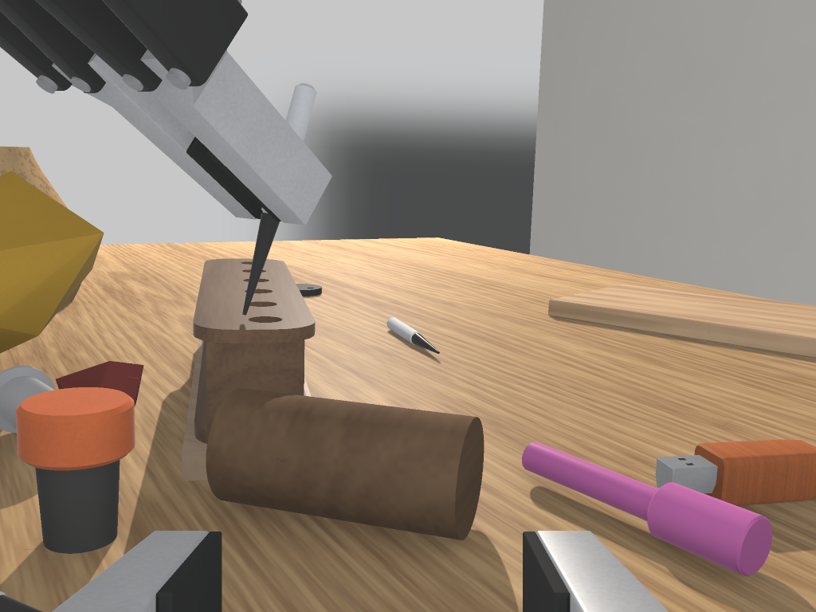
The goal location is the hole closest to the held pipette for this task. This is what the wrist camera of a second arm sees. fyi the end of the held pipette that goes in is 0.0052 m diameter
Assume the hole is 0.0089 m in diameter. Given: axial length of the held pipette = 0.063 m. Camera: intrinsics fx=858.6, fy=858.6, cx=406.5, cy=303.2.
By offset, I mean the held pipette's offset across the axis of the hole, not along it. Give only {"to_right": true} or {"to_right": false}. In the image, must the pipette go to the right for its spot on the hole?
{"to_right": true}
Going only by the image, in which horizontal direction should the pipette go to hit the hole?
Rightward
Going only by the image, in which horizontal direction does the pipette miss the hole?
Leftward
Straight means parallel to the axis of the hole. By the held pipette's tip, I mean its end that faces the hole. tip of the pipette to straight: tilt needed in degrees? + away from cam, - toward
+12.9°
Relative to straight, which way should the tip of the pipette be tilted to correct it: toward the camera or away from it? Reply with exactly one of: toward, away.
away
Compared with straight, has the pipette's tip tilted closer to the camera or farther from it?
Closer to the camera.
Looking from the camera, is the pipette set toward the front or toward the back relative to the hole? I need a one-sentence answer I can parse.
It is set toward the front.
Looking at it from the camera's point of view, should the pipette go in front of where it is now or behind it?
behind
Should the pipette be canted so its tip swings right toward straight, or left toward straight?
Right
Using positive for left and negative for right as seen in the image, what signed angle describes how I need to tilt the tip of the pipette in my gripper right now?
-14.9°
